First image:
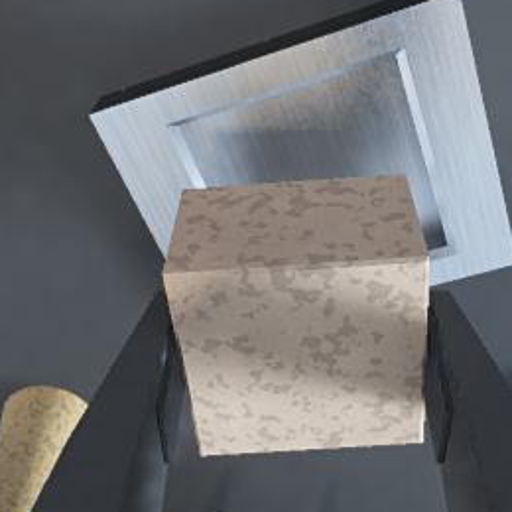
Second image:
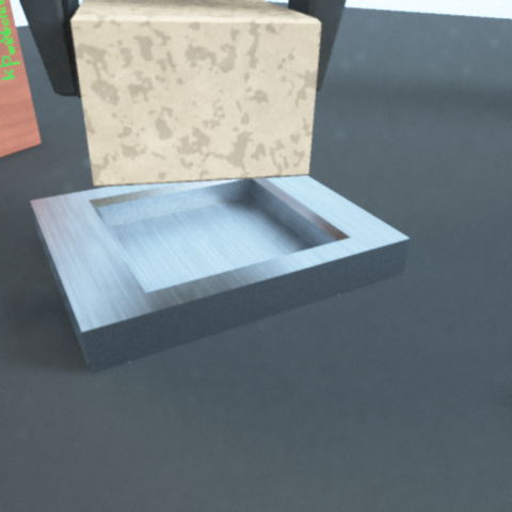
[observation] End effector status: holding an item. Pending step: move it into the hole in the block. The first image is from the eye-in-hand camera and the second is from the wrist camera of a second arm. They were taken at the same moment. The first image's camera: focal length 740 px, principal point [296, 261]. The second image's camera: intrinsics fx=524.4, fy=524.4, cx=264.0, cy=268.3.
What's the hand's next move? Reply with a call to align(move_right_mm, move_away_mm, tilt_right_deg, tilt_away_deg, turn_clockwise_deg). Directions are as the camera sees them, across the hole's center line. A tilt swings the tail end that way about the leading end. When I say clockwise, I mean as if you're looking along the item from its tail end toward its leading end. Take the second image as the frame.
align(4.0, 7.6, -2, 0, -15)
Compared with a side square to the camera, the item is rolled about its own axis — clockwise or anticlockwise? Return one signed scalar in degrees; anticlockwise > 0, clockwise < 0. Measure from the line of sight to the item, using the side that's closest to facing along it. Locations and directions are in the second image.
+6
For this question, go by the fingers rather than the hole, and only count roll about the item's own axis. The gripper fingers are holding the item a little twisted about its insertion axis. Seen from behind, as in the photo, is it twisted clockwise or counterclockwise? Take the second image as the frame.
Counterclockwise
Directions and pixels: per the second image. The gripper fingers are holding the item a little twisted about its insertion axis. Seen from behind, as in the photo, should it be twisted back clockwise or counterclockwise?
Clockwise
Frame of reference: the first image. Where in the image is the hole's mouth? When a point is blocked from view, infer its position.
[319, 192]
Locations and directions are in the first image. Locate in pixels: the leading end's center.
[301, 271]
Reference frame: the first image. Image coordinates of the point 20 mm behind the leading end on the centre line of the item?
[302, 326]
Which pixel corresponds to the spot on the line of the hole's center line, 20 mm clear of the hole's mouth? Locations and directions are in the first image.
[320, 235]
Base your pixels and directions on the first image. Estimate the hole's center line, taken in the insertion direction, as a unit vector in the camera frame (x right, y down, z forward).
[0.02, -0.56, 0.83]
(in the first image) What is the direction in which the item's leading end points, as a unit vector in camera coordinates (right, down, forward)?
[-0.01, -0.56, 0.83]
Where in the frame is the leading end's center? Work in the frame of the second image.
[192, 148]
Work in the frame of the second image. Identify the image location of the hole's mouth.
[211, 217]
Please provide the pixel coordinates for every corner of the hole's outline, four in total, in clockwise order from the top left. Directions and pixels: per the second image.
[96, 201], [251, 172], [340, 236], [151, 286]
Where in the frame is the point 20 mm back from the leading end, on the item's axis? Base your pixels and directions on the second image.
[190, 65]
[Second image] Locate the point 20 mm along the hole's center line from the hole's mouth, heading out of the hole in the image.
[208, 151]
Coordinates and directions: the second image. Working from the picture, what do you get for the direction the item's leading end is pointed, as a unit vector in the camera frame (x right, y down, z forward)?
[-0.04, 0.86, 0.51]
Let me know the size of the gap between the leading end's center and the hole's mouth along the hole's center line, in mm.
23.3
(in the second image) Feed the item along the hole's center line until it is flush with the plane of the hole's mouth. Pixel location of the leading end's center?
[198, 230]
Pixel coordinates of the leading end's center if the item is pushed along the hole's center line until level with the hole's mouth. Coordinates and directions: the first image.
[302, 218]
